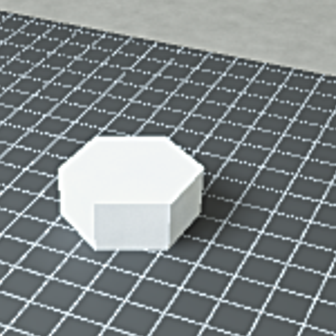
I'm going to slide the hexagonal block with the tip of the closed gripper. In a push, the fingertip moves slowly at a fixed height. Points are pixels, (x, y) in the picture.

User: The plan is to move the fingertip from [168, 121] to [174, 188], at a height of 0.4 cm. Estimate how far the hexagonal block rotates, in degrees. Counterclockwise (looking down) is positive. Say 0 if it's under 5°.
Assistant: -22
